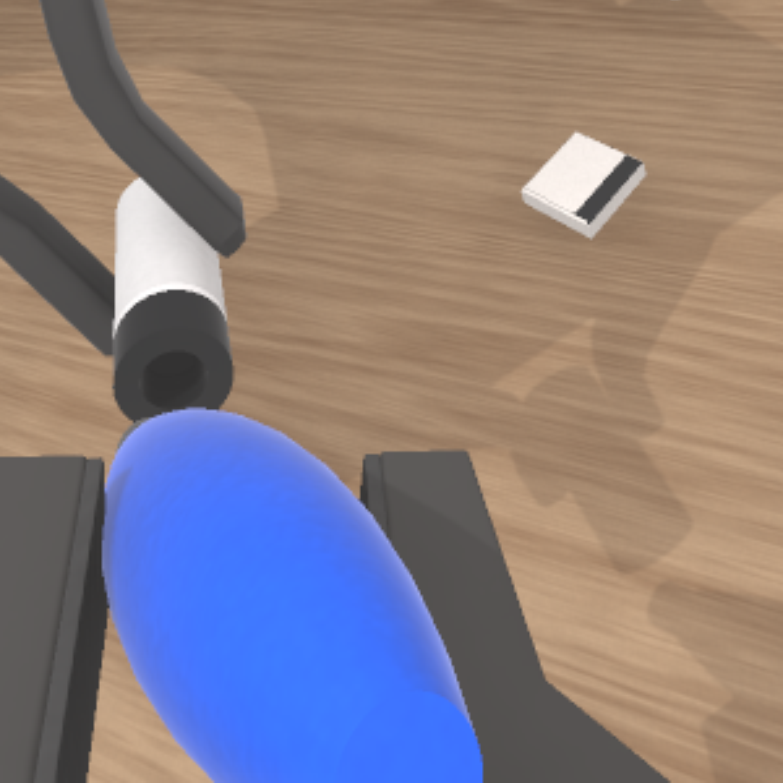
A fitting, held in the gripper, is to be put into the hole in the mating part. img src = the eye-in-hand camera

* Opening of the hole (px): (173, 380)
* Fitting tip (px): (146, 451)
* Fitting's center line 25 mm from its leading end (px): (212, 535)
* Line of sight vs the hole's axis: 39.6°
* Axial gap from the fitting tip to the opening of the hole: 6.5 mm
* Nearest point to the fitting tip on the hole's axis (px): (176, 431)
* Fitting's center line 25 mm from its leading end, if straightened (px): (153, 738)
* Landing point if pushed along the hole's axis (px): (145, 399)

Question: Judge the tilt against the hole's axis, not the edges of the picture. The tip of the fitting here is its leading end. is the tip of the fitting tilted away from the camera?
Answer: yes

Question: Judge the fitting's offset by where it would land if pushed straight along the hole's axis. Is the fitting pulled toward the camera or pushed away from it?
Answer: pushed

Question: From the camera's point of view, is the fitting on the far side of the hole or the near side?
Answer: The far side

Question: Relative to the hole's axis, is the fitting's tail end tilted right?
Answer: Yes

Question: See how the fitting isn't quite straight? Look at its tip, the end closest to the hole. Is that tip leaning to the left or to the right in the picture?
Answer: Left

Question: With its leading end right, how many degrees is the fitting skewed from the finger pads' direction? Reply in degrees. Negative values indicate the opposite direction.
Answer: -15.1
